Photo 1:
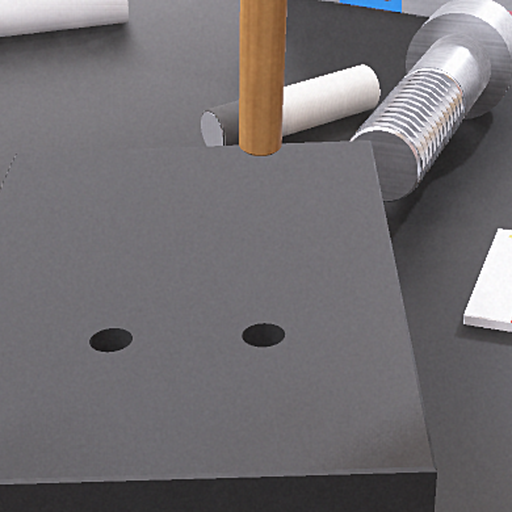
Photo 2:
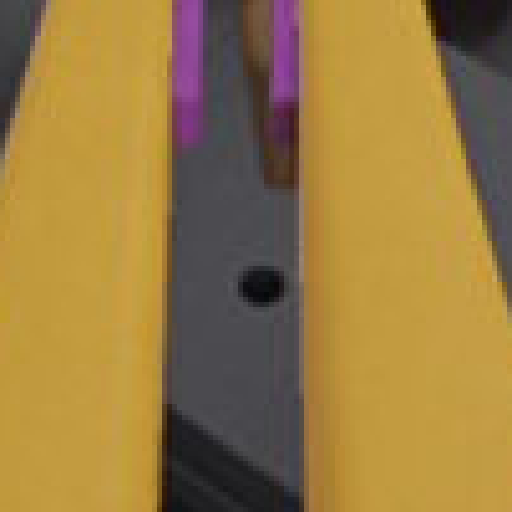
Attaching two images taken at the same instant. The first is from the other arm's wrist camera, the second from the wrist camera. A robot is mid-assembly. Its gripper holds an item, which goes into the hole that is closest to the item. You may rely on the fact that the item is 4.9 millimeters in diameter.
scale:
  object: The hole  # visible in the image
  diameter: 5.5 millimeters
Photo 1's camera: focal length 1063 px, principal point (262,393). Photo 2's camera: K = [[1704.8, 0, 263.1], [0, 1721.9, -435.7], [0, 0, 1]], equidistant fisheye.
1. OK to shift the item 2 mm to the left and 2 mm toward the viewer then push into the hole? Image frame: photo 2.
No. That move goes the wrong way. Swing the item's upper end 6.3° to the right, pivoting on its tip. Move the item 2 mm to the left and 2 mm away from the viewer. Then push it straight in.
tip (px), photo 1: (260,147)
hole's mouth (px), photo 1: (263,335)
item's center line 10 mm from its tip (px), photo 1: (262,65)
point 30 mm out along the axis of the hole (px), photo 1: (252,106)
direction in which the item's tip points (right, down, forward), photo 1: [-0.02, 0.75, 0.67]
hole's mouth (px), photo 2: (262,285)
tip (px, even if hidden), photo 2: (285,175)
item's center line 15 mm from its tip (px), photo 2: (272,79)
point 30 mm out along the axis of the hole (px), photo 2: (267,120)
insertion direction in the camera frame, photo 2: [-0.02, 0.84, 0.54]
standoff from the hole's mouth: 24 mm
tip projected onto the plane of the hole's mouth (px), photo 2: (280,302)
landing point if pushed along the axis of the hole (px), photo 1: (267,322)
